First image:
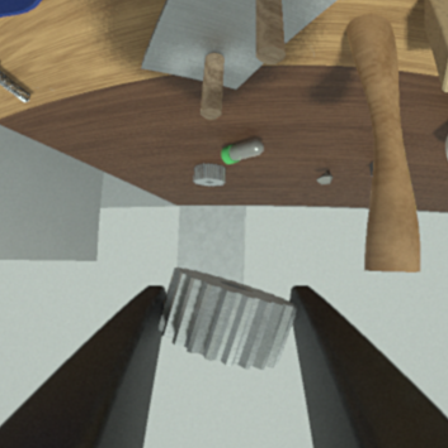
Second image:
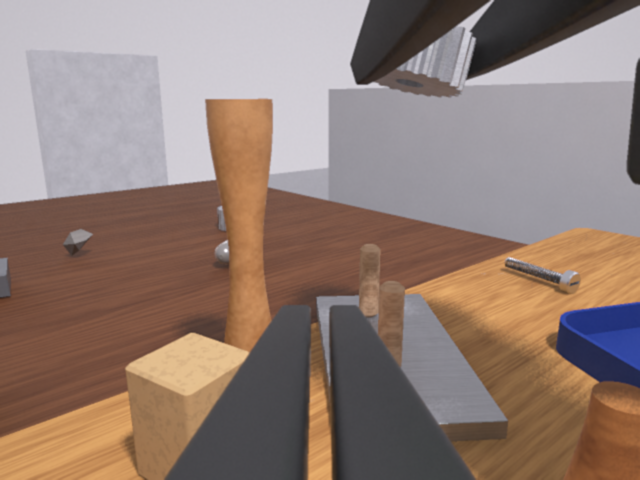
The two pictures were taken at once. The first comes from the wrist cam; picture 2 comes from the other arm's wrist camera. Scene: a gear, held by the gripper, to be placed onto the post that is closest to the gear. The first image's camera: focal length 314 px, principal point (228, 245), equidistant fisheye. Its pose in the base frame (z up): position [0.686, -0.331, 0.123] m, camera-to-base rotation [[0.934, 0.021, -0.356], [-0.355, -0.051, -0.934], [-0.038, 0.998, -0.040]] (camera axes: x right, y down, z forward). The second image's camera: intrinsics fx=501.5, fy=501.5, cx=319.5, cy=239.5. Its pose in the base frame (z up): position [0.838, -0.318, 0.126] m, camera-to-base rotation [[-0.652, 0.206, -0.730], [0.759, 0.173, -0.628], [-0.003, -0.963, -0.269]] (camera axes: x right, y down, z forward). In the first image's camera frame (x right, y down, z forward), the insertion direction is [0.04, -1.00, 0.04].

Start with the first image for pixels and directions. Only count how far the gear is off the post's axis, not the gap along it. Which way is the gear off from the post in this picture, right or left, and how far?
Left, 10 mm
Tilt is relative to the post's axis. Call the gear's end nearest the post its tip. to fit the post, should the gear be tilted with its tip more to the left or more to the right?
left
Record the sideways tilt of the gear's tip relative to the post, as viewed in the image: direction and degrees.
Right, 15°
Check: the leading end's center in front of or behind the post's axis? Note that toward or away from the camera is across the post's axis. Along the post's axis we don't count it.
behind
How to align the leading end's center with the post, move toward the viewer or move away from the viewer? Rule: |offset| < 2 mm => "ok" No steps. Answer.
toward
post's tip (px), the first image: (270, 59)
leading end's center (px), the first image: (236, 286)
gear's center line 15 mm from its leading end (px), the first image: (223, 328)
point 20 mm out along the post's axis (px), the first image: (271, 104)
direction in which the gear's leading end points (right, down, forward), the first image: [0.30, -0.95, 0.03]
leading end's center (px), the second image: (409, 83)
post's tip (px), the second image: (392, 283)
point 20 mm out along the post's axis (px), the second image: (393, 239)
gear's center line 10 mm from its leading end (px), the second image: (415, 58)
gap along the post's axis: 83 mm
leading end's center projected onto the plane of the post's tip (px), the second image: (401, 275)
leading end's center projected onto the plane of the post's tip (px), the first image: (243, 67)
